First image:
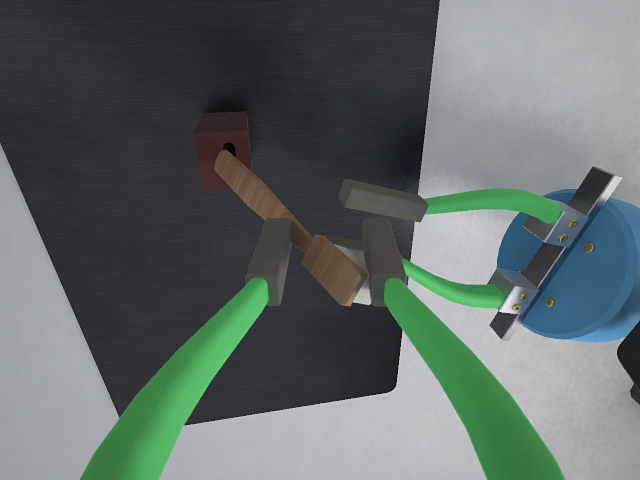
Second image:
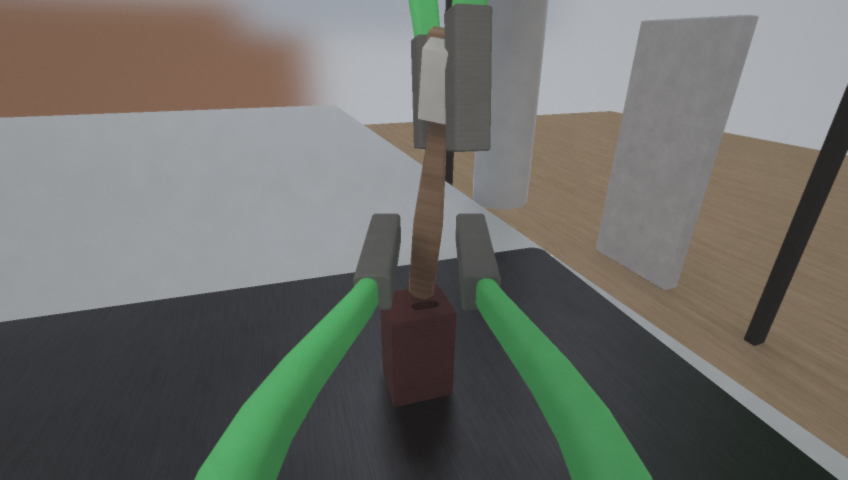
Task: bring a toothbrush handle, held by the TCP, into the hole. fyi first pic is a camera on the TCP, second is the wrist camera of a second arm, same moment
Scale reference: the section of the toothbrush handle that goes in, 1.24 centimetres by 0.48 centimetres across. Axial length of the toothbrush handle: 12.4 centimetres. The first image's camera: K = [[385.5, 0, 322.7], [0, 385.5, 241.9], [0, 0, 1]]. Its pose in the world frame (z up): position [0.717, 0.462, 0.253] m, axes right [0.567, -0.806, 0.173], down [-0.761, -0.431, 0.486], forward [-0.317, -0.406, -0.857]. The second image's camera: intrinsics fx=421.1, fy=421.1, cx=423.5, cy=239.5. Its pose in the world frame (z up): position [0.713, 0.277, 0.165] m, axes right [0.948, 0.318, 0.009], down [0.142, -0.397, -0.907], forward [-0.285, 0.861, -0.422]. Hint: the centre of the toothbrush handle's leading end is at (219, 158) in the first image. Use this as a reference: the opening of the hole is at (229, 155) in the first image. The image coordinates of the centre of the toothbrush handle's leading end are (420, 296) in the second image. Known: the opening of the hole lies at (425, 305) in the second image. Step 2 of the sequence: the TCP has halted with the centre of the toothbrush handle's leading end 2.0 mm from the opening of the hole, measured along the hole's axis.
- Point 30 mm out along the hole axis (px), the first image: (227, 174)
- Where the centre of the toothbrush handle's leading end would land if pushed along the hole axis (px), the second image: (420, 299)
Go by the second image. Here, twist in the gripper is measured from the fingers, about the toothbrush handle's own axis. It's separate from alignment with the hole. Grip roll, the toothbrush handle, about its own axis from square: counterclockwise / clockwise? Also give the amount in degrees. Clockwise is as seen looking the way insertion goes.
Clockwise, 32.6°
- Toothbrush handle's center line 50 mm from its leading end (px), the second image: (428, 221)
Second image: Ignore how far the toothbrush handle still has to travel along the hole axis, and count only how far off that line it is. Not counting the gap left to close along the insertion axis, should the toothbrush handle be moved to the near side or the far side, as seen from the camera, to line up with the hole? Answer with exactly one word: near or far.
near
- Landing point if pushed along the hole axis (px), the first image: (219, 157)
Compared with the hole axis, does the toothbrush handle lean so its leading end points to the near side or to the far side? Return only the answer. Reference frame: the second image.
Far side
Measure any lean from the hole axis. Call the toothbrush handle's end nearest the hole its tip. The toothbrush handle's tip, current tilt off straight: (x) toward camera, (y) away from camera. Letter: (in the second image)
y
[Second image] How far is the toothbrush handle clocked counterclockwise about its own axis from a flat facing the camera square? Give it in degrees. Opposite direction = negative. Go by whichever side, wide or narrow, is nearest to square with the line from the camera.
-10.7
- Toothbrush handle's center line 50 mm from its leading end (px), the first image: (256, 194)
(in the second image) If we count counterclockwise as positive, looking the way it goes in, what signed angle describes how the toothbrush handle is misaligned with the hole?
-31.4°
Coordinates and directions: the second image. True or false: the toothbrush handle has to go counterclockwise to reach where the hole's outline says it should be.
True.
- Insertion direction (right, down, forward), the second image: [-0.01, 0.91, 0.42]
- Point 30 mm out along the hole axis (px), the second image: (426, 249)
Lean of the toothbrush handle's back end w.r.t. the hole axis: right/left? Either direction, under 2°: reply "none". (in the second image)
Right
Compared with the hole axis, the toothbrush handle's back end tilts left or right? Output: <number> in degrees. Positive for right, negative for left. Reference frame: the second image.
+3.6
